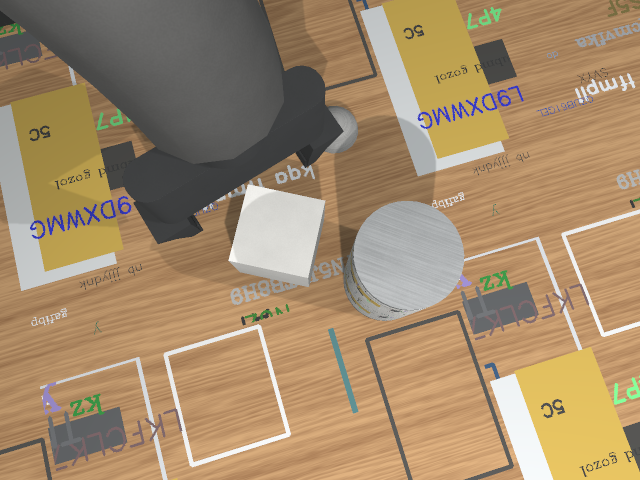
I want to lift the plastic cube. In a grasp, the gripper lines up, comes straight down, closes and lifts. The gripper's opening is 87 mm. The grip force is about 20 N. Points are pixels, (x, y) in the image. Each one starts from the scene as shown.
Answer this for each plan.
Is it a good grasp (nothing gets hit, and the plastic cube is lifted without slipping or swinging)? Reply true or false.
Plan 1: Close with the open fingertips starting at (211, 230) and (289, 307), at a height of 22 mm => false
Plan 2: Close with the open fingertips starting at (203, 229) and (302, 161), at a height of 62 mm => false
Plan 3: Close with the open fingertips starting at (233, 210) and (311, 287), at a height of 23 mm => true
